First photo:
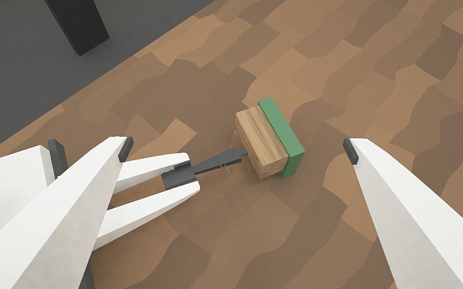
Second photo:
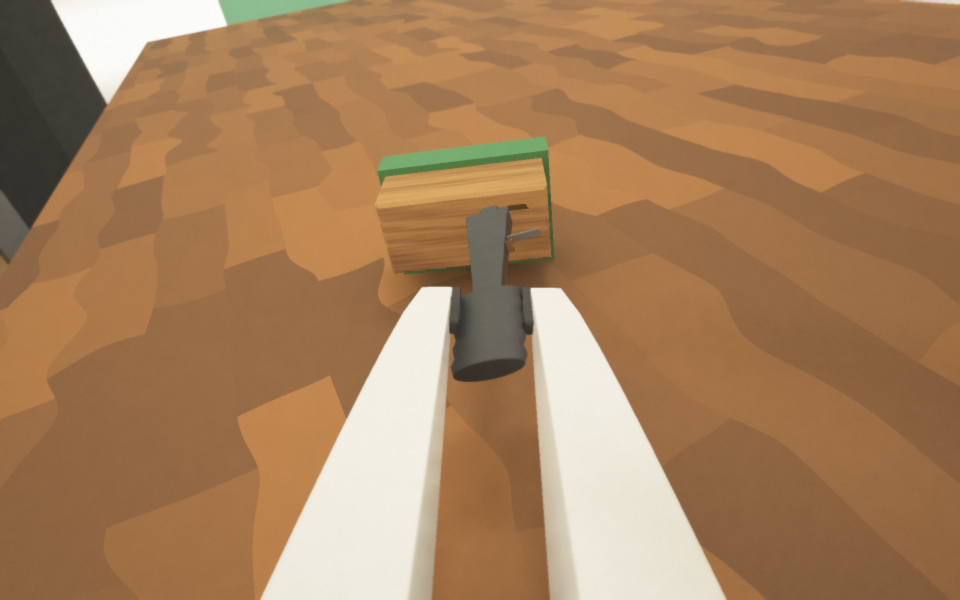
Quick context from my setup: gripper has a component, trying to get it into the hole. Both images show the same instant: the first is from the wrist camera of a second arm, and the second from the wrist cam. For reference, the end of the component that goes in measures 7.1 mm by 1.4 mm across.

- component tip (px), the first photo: (246, 150)
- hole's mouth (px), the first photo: (256, 159)
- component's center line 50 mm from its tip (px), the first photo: (194, 170)
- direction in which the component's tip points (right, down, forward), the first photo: [0.92, -0.34, 0.20]
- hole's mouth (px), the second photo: (516, 207)
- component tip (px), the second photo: (489, 208)
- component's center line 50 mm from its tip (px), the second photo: (488, 296)
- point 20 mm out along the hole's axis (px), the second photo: (519, 236)
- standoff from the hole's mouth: 5.9 mm
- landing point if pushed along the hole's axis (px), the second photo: (489, 200)
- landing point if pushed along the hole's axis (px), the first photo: (252, 148)
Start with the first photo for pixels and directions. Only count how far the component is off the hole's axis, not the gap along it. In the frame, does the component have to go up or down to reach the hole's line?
It has to go down in the frame.
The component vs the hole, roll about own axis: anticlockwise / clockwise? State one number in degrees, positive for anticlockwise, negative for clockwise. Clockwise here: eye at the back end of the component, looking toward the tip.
10
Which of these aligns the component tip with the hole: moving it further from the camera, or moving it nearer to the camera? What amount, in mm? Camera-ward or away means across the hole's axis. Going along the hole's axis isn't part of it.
nearer, 0.2 mm
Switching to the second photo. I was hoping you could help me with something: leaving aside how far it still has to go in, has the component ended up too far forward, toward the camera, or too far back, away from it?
forward
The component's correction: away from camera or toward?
Away from the camera.
